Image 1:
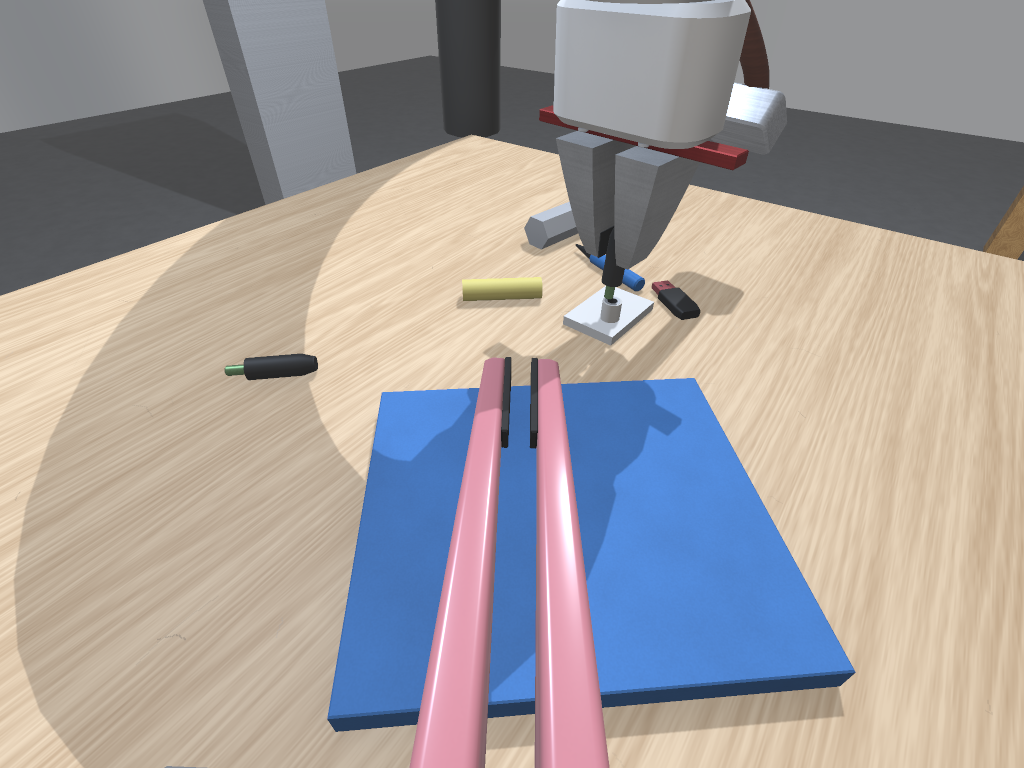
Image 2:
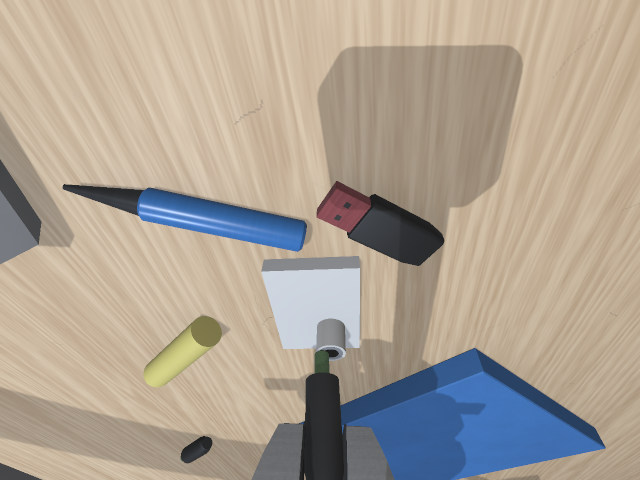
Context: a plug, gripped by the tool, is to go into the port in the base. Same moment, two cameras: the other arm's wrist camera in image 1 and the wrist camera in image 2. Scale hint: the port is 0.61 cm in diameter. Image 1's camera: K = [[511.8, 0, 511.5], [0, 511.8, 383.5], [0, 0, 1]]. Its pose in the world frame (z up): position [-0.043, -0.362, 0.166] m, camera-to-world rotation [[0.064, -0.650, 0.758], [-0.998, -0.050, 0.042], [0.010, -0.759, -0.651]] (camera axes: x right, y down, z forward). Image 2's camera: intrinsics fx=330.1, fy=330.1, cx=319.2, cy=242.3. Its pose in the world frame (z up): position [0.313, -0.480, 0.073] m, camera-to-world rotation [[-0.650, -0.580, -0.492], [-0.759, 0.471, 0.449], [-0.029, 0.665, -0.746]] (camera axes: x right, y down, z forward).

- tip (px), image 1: (608, 297)
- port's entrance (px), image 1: (612, 300)
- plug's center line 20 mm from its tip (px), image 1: (614, 267)
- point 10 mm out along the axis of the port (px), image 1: (614, 285)
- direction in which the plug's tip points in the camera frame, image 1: [-0.04, 0.74, 0.67]
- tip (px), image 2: (321, 352)
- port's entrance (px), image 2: (330, 353)
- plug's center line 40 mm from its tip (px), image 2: (324, 476)
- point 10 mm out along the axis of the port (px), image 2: (330, 378)
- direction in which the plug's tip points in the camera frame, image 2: [-0.02, -0.66, 0.75]
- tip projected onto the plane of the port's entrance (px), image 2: (321, 352)
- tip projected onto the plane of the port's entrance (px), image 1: (608, 298)
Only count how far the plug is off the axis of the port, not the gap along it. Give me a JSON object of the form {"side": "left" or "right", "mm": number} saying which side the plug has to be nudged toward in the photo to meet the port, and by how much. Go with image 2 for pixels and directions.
{"side": "right", "mm": 3.6}
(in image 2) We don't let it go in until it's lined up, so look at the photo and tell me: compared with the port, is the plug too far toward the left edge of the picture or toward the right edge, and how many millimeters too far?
Toward the left edge, 3.6 mm
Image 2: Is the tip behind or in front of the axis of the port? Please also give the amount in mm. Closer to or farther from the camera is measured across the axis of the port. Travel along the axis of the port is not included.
in front, 0.8 mm
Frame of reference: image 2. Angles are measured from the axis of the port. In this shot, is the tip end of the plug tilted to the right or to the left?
It's tilted to the left.
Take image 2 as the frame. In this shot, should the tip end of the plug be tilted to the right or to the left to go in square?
It should be tilted to the right.
